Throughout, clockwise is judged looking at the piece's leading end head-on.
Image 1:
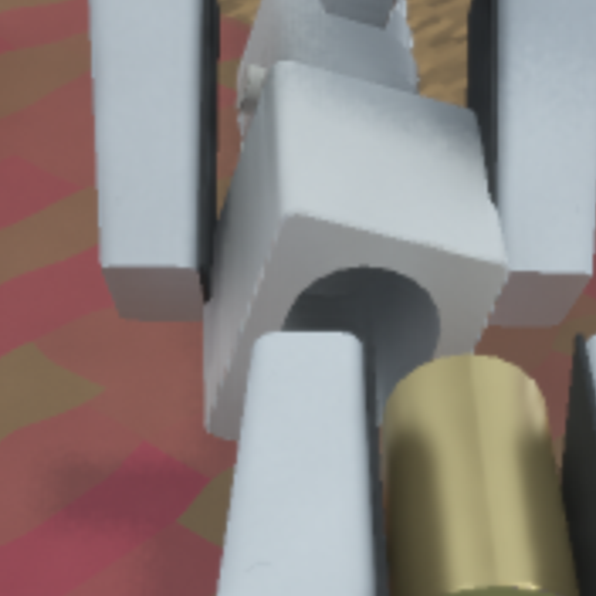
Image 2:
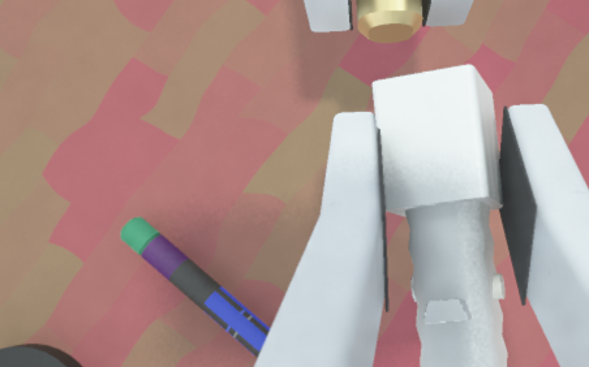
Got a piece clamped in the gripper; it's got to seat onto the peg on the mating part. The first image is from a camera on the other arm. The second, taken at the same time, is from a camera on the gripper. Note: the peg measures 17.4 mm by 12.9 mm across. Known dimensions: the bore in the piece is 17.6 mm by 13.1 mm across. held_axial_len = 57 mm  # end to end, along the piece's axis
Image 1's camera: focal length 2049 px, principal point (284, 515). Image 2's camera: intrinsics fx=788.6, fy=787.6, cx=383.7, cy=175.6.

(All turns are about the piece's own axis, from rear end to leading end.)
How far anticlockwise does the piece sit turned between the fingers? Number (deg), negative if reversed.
-17.1
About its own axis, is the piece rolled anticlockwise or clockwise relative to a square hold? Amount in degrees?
17.1 degrees clockwise
